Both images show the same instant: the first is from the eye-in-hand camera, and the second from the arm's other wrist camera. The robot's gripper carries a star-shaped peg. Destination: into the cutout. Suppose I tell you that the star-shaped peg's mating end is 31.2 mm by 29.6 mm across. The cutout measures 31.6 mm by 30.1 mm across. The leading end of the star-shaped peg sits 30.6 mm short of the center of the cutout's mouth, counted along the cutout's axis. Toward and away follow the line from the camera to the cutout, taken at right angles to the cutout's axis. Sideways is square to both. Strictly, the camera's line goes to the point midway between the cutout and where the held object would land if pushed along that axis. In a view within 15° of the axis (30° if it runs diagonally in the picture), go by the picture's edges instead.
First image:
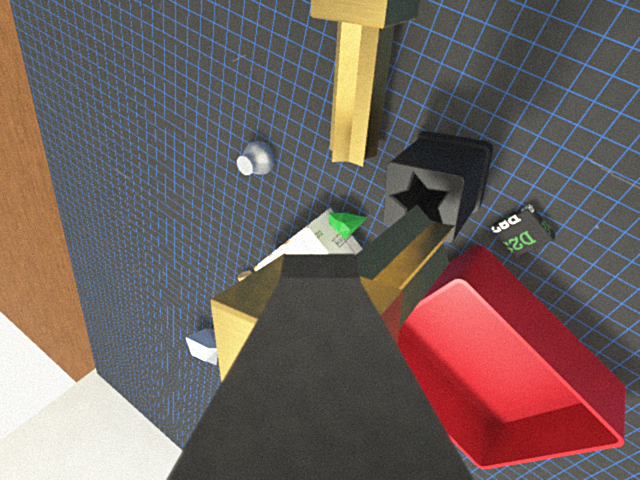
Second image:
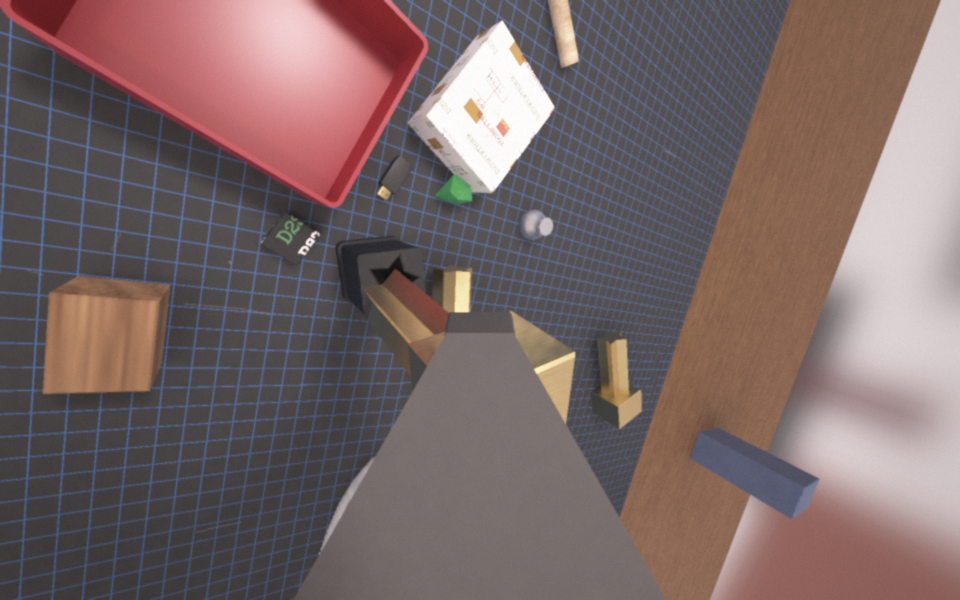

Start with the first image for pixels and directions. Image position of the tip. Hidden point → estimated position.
[424, 237]

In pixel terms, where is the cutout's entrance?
[419, 203]

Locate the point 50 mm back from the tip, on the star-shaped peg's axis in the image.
[377, 285]

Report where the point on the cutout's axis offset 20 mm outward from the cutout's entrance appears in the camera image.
[405, 219]

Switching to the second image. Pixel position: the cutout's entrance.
[394, 282]

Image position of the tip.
[389, 298]

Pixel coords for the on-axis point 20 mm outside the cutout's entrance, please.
[406, 289]

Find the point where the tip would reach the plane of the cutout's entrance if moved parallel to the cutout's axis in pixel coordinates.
[372, 285]

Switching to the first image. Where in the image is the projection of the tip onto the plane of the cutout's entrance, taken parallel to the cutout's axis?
[445, 210]

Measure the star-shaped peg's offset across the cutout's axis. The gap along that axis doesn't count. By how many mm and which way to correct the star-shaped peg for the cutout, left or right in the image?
13 mm left

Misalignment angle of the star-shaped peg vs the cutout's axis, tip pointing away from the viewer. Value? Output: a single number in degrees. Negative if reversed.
6

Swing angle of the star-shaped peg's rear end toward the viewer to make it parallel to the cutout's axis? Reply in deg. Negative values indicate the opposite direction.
-6

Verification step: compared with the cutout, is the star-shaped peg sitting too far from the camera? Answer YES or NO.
NO

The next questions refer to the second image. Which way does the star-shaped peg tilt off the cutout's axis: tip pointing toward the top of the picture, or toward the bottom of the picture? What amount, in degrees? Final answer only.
up, 7 degrees
